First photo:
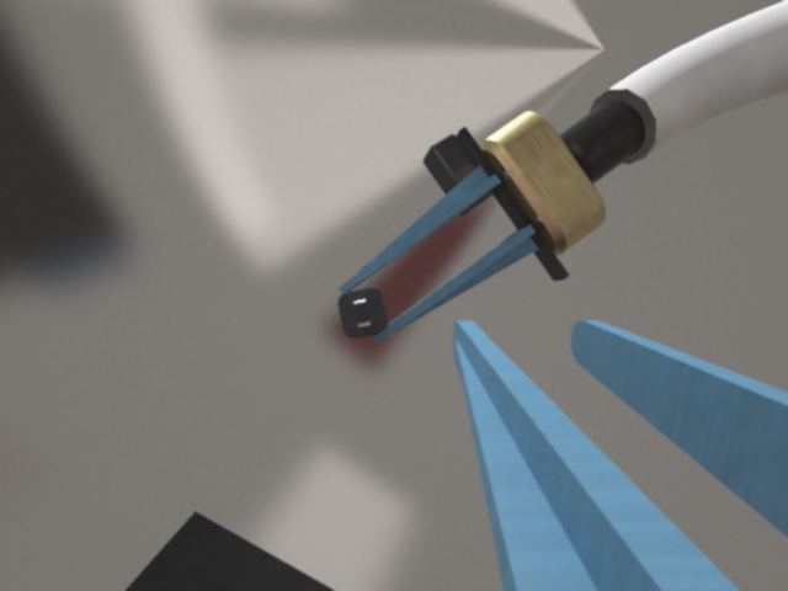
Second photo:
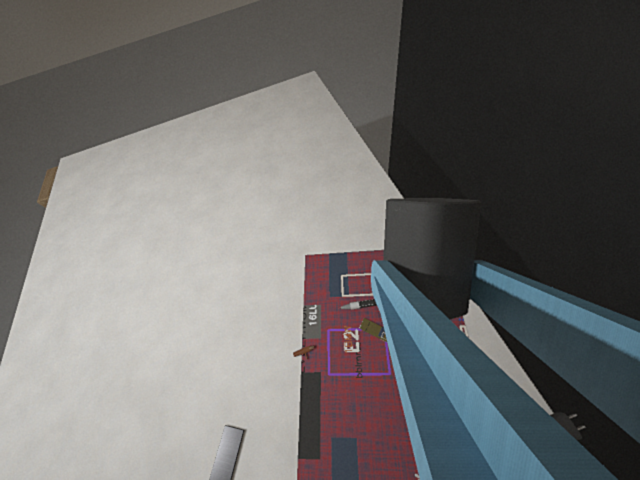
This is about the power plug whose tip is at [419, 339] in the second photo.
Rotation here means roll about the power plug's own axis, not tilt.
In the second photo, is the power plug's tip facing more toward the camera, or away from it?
away

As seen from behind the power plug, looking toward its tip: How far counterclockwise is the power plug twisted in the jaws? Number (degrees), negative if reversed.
24
